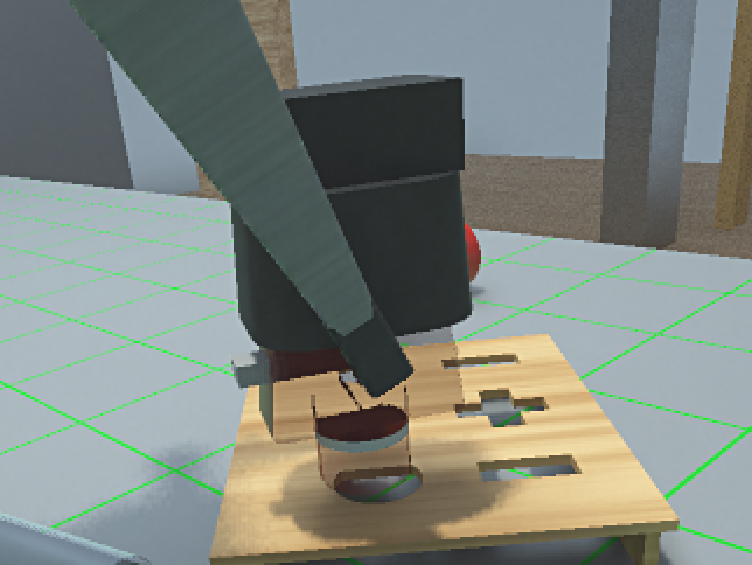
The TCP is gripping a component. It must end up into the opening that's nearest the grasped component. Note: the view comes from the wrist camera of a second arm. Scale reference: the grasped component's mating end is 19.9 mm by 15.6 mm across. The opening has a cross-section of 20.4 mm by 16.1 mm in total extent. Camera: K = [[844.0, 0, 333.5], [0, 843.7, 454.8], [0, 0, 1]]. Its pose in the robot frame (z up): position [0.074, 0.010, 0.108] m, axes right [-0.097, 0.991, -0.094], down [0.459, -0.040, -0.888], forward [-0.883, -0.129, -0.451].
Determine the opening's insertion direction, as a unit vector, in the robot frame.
[0.00, 0.00, -1.00]
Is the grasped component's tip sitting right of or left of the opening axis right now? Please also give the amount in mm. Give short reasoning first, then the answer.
Lower end at (365, 473), opening at (377, 480)
Gap along the axis ≈ 4.4 mm
Pushed straight in, it lands at (367, 491)
Its miss has a component of 11.5 px left
Scale that way ≈ 4.49 px/mm
Offset = 11.5 / 4.49 = 2.6 mm
Final answer: left, 2.6 mm
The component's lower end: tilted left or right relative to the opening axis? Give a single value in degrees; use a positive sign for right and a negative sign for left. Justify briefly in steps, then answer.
Lower end at (365, 473)
50 mm back along its center line: (346, 244)
If it were straight, that would be at (345, 244)
The difference has a component of 0.6 px right
At about 5.22 px/mm, that's 0.6 / 5.22 = 0.1 mm
Its tail end leans asin(0.1 / 50) = 0° that way
Final answer: 0
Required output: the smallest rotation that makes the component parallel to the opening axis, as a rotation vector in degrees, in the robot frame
[0, 0, 0]
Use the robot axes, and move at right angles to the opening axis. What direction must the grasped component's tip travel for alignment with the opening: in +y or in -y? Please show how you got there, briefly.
Move right ≈ 2.6 mm, along [-0.10, 1.00, 0.00]
Move away from the camera ≈ 4.5 mm, along [-1.00, -0.10, 0.00]
y: 2.6 × 1.0 + 4.5 × -0.1 = 2.2 mm
Final answer: +y
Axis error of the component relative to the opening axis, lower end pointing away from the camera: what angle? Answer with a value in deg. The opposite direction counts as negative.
0
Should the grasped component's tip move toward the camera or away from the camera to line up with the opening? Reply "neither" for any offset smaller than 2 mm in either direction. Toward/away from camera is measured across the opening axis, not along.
away
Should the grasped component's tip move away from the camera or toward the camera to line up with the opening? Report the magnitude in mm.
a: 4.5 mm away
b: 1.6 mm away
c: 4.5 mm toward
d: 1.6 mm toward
a
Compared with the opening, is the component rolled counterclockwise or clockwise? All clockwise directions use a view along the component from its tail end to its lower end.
counterclockwise
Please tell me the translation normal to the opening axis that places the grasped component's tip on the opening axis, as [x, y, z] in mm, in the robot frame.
[-4.7, 2.1, 0.0]
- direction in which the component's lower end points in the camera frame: [0.09, 0.89, 0.45]
